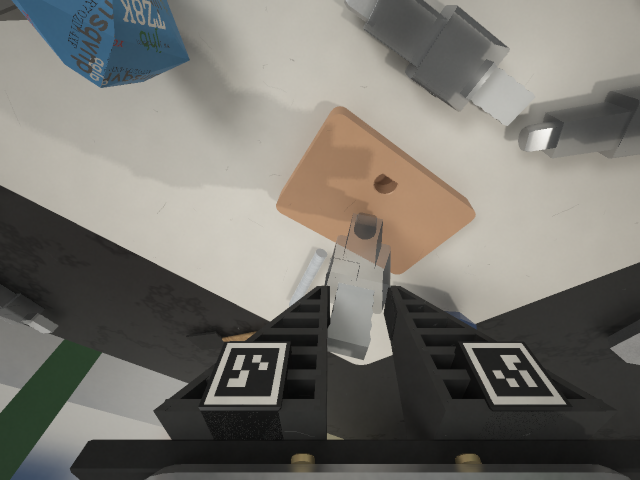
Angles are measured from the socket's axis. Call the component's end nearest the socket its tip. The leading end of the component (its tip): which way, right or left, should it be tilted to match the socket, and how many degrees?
Left, 6°

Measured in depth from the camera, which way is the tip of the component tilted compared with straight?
Away from the camera

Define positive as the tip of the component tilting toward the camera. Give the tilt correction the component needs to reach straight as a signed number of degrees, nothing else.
7

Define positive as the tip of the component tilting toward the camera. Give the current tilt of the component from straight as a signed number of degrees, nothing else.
-7

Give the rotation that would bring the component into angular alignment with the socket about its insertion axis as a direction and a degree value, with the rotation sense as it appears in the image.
clockwise 27 deg

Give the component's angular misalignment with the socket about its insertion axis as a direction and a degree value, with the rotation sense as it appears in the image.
anticlockwise 27 deg

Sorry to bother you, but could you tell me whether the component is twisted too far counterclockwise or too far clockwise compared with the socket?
Counterclockwise

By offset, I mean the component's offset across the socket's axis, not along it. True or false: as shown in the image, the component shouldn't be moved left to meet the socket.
True

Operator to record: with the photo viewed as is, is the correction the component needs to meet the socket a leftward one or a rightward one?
Rightward

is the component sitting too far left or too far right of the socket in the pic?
too far left

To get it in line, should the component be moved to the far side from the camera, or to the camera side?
To the camera side, 19.6 mm.
